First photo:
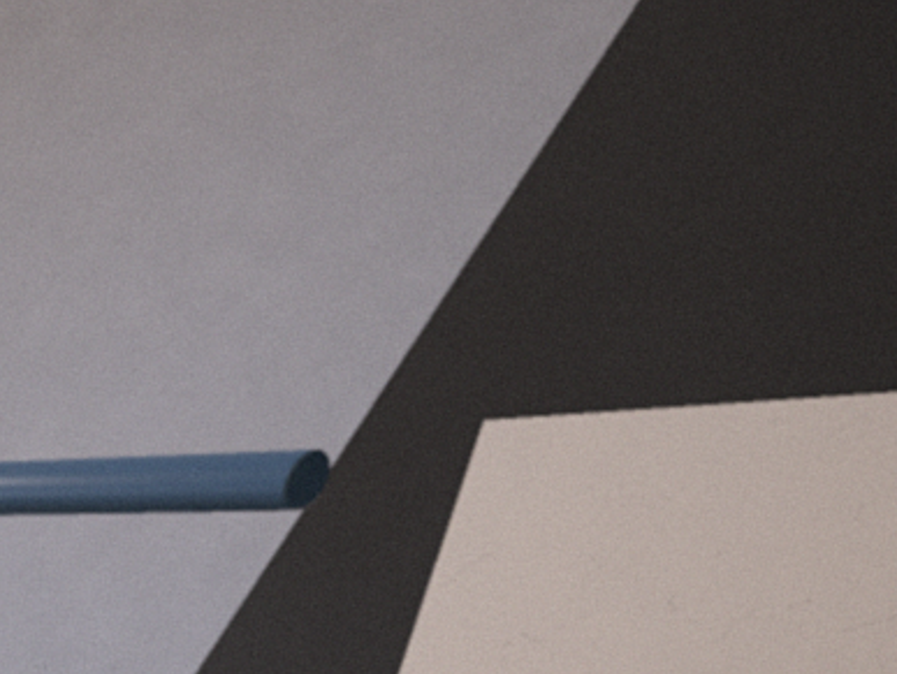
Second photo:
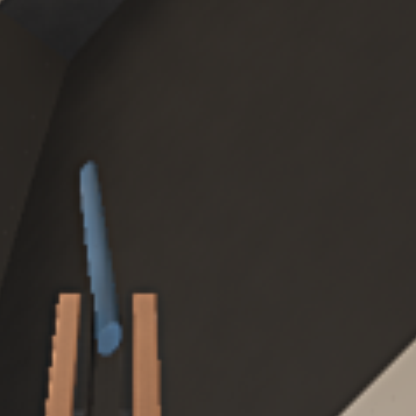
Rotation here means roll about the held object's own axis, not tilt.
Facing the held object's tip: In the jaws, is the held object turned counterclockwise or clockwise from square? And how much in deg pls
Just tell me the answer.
Counterclockwise, 20 deg

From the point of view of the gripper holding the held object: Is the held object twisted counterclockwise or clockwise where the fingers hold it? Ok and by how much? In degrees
Clockwise, 20 deg

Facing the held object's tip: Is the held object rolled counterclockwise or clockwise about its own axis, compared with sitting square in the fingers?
Counterclockwise

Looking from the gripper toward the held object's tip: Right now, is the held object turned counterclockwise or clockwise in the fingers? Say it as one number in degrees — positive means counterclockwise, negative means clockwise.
-20
